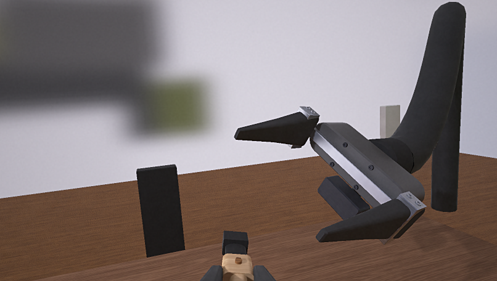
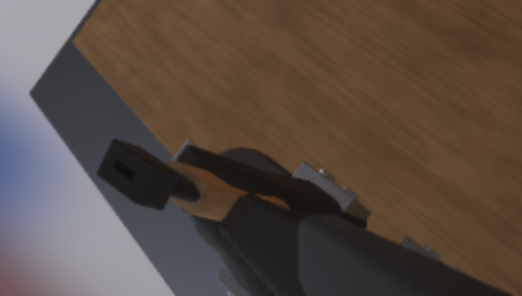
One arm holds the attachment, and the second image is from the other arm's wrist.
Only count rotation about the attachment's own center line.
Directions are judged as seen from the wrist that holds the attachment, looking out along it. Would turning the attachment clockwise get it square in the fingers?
No
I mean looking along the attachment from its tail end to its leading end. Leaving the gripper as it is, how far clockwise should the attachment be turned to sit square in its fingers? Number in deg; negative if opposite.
-6
